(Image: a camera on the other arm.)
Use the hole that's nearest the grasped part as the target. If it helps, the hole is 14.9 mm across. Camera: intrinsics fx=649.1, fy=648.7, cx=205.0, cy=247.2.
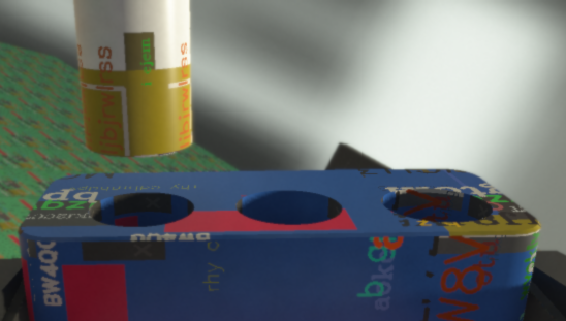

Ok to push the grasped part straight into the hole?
Yes. It's lined up and straight, so push it straight in.
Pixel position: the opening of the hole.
[141, 208]
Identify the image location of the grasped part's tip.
[139, 145]
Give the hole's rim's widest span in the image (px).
106
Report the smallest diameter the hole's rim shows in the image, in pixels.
35
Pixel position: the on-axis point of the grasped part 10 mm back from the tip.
[135, 69]
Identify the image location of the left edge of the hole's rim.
[88, 211]
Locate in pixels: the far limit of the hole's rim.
[140, 192]
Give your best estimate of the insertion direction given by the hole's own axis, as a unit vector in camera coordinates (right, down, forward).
[0.01, 0.92, 0.39]
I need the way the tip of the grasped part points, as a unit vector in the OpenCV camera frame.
[0.01, 0.92, 0.38]
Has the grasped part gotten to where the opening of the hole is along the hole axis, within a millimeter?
no
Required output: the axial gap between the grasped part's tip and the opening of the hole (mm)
9.0
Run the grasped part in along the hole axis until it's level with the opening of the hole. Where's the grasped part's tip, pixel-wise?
[142, 208]
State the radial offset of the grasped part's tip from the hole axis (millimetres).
0.2
